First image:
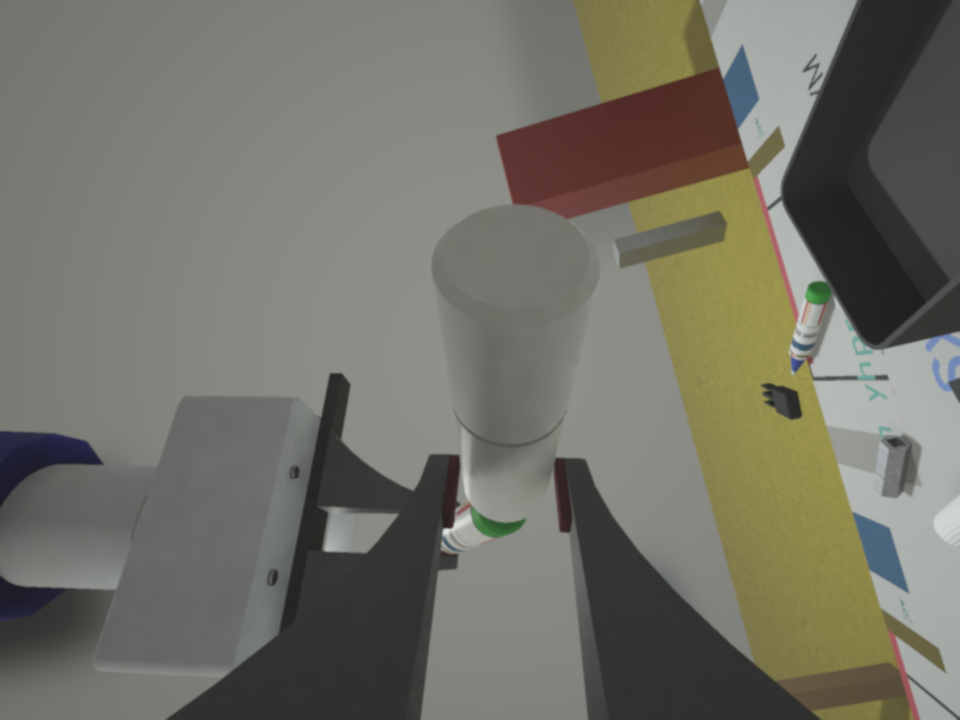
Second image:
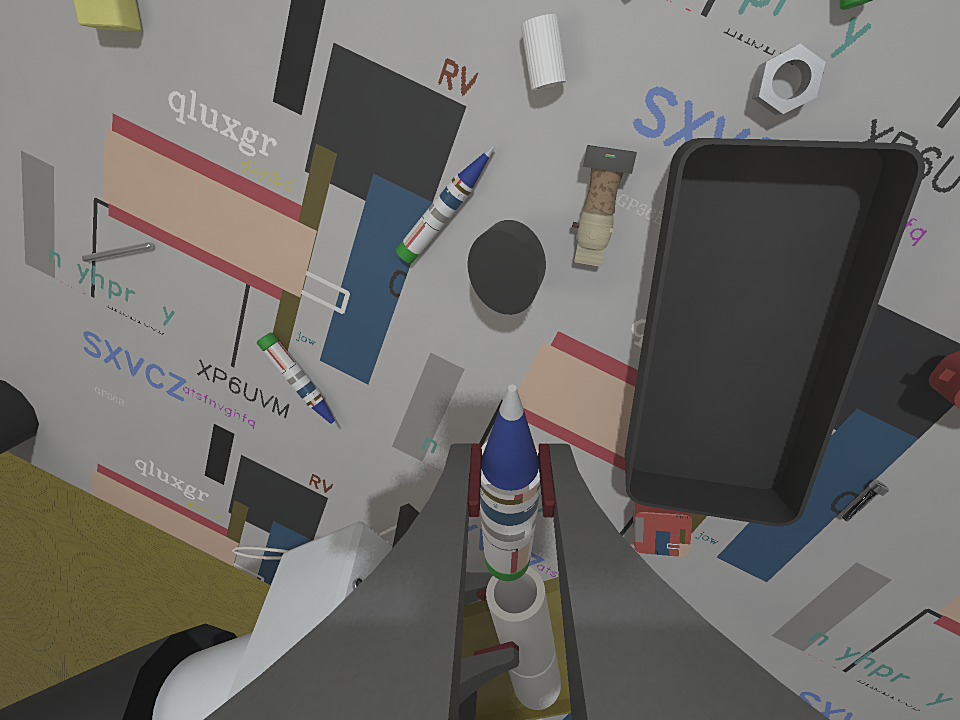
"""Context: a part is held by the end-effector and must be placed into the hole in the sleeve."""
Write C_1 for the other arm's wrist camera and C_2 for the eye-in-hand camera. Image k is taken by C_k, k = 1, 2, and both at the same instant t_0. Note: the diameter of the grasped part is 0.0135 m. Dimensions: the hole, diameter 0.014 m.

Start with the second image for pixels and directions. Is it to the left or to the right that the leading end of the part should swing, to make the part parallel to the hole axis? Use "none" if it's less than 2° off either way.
Right

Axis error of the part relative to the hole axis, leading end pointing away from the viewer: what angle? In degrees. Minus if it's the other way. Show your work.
If it were straight, the part would be seen about 33° from end-on
It's seen about 16° from end-on
Its back end leans 33 - 16 = 17° toward the viewer, so its leading end points away from the viewer
Answer: 17
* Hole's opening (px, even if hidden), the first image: [506, 479]
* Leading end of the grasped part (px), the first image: [504, 506]
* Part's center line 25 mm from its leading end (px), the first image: [480, 519]
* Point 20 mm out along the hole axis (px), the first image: [504, 507]
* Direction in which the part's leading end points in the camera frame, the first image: [0.27, -0.42, -0.87]
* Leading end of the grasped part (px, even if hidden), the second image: [507, 558]
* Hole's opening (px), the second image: [515, 591]
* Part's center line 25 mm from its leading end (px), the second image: [508, 529]
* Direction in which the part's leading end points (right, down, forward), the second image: [0.02, 0.62, 0.79]
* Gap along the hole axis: 18.8 mm
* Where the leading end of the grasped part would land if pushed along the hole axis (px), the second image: [515, 591]
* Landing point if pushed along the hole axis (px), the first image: [505, 479]

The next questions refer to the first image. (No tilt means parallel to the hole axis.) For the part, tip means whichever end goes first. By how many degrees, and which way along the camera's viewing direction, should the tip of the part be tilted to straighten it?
8° away from the camera

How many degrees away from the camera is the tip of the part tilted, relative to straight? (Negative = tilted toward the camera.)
-8°
